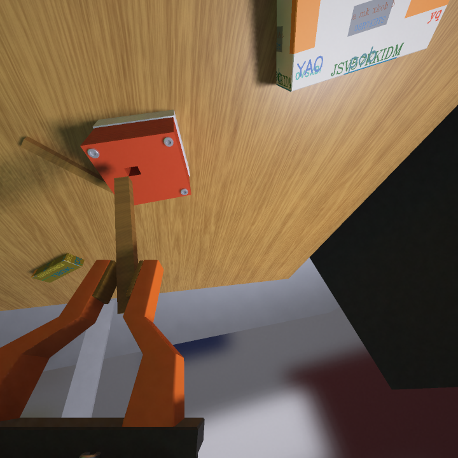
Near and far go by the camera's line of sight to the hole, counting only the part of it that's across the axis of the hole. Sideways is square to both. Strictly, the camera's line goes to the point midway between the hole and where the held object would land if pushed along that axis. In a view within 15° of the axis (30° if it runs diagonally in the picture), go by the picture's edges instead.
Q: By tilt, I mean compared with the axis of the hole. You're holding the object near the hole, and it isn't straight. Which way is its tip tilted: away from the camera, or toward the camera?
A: toward
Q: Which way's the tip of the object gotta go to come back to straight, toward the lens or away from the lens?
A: Away
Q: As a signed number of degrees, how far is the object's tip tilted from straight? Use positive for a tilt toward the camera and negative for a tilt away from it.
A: +15°
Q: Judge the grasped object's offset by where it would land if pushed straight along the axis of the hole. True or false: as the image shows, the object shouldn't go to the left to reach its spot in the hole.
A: True
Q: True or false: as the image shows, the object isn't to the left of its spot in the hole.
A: False
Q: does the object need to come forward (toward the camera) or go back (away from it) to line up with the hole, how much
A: back, 5.1 mm
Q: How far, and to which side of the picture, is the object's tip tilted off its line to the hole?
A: 13° to the left
